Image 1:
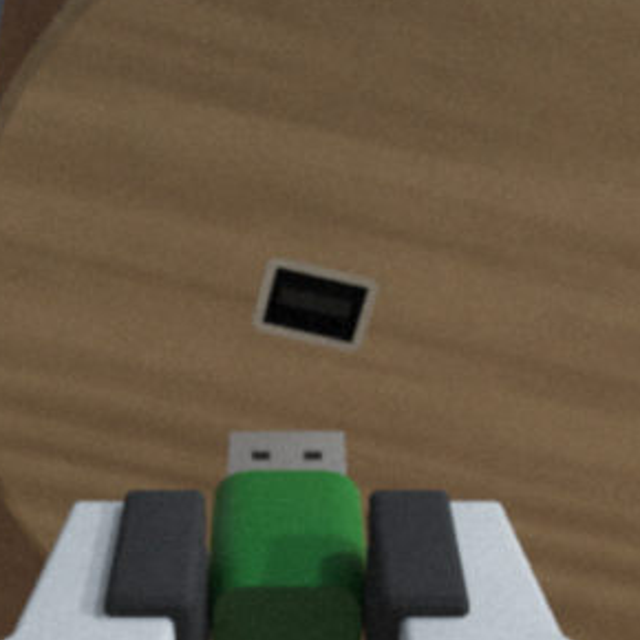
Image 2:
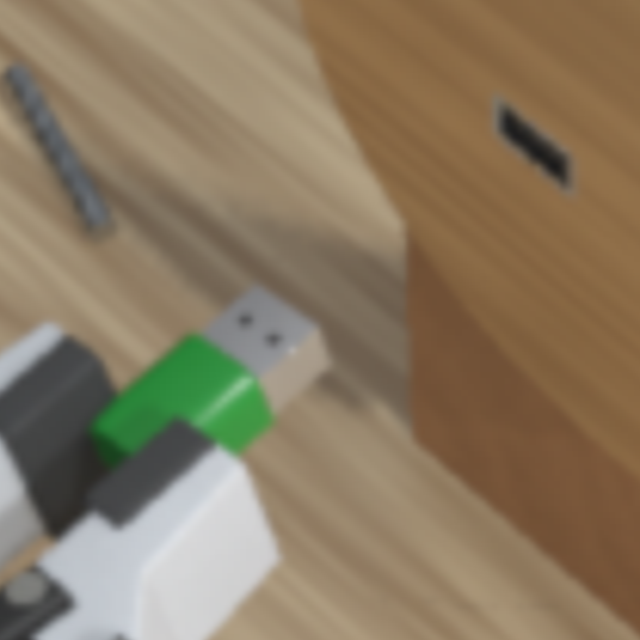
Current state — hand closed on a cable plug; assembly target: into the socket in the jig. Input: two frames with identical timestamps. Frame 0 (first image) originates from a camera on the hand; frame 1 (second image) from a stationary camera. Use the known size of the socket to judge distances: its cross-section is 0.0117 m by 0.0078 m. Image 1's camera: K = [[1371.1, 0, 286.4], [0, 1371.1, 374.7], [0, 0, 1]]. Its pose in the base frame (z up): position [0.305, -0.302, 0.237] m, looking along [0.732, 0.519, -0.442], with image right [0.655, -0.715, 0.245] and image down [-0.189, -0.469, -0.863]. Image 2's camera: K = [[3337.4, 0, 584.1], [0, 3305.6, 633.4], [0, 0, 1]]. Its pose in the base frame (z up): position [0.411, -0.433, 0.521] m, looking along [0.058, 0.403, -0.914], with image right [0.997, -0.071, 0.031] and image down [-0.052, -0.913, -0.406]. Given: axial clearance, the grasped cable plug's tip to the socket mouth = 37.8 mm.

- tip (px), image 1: [286, 462]
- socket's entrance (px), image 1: [315, 305]
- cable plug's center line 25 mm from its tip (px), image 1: [286, 618]
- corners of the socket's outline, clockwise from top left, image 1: [276, 265], [369, 287], [352, 343], [261, 322]
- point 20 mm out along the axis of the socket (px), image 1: [318, 379]
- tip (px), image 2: [295, 323]
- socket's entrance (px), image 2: [534, 146]
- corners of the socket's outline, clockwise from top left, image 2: [500, 100], [569, 157], [568, 191], [499, 135]
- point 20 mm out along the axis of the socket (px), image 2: [419, 245]
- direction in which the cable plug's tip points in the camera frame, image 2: [0.69, -0.65, 0.31]
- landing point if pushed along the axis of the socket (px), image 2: [514, 133]
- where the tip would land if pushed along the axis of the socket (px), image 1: [286, 304]
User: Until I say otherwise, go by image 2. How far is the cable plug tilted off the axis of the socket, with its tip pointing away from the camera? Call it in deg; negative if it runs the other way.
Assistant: 0
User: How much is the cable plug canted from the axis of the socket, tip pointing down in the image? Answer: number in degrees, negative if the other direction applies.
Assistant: 0
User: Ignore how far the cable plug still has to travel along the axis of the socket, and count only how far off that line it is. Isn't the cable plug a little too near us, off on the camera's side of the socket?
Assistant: No
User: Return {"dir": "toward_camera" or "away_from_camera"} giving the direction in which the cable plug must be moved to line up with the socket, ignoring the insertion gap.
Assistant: {"dir": "toward_camera"}
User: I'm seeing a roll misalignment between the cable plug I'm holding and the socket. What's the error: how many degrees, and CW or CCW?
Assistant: 14° CCW
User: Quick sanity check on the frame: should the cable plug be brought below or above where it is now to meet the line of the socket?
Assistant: Below
